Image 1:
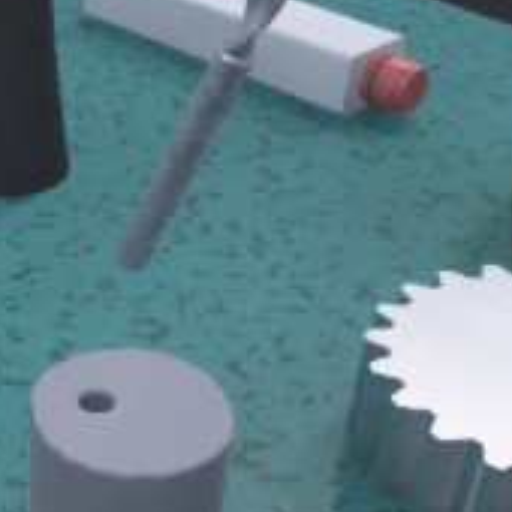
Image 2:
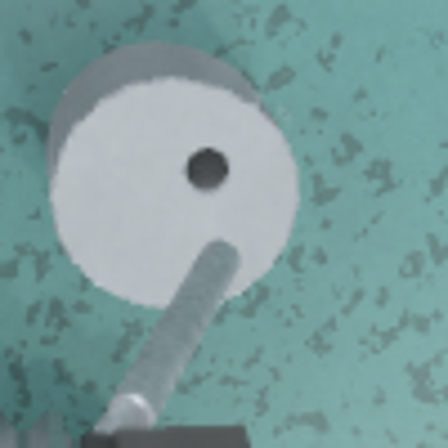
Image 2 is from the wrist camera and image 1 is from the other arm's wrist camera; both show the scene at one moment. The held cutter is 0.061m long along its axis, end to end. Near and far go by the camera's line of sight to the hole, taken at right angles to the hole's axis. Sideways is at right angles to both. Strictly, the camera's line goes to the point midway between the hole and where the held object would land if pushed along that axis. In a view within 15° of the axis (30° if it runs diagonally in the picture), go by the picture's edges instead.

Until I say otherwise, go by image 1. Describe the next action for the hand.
Tilt the held cutter's back end 17 deg to the left and 13 deg away from the viewer, pivoting on its leading end. Move the held cutter 2.5 mm to the left and 0.9 mm toward the viewer. Then slide it straight in.
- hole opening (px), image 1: [96, 400]
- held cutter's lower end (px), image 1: [129, 261]
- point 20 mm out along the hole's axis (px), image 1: [106, 243]
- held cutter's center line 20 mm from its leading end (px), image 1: [205, 114]
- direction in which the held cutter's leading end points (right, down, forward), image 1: [-0.28, 0.60, 0.75]
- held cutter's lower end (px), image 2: [221, 257]
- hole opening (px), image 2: [207, 170]
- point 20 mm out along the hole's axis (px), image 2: [235, 237]
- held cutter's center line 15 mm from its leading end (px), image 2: [174, 338]
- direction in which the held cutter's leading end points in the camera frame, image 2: [0.30, -0.51, 0.80]
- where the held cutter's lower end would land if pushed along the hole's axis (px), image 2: [198, 197]
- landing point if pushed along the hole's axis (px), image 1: [119, 397]
